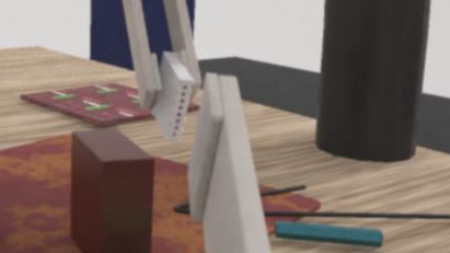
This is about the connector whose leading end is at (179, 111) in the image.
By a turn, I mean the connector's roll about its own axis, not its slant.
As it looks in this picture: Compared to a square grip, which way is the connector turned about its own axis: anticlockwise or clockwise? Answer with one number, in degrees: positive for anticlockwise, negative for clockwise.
-14.0
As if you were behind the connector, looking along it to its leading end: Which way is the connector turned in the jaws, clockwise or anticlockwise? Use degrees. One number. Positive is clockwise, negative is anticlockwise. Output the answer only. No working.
-14.0
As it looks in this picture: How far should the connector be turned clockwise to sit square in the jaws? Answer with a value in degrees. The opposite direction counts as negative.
-14.0
